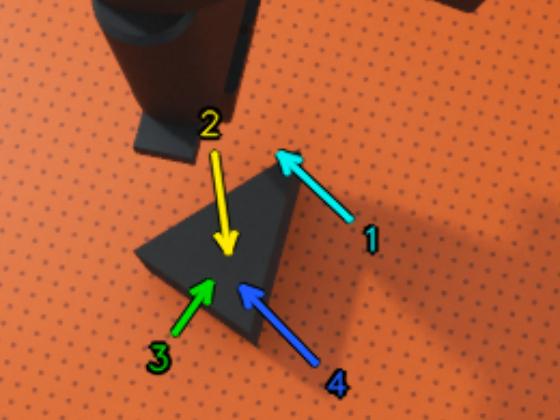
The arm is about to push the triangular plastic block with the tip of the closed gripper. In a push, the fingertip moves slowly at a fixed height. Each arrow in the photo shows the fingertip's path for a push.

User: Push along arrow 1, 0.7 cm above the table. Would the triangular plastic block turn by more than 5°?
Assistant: Yes
